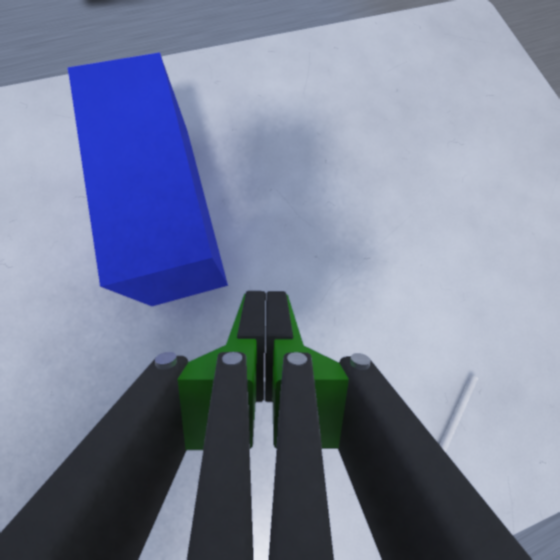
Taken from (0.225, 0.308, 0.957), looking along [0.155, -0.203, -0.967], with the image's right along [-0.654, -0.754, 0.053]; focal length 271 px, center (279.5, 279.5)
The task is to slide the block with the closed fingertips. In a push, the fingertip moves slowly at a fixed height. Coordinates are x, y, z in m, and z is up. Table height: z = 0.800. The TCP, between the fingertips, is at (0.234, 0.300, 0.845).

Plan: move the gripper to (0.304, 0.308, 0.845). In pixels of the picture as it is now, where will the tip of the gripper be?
(150, 211)

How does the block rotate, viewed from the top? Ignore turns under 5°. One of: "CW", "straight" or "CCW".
CW

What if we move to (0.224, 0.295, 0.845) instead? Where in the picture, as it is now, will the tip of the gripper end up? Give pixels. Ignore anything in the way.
(289, 330)

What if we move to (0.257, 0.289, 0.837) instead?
(250, 267)

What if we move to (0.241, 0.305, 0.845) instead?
(244, 314)
